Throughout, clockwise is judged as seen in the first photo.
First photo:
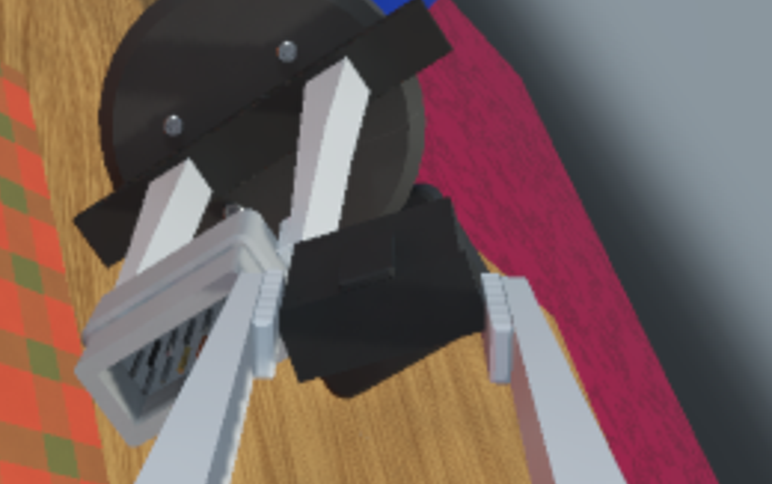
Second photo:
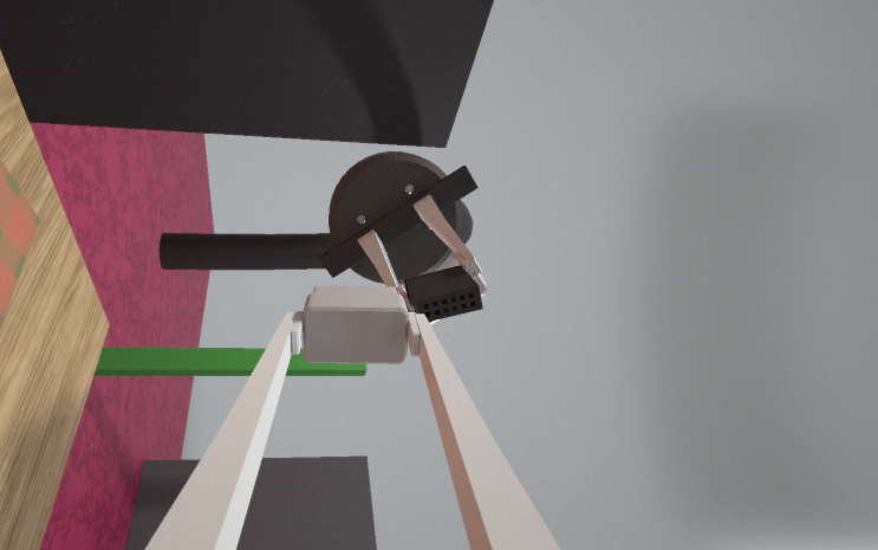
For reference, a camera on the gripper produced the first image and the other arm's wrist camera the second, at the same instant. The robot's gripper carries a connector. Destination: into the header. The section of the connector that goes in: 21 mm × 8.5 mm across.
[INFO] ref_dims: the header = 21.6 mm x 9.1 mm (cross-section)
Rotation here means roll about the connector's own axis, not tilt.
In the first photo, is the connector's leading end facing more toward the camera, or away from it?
Away
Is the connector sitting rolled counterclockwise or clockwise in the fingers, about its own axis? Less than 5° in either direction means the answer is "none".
Counterclockwise
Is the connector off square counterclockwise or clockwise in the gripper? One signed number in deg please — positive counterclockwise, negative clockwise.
19
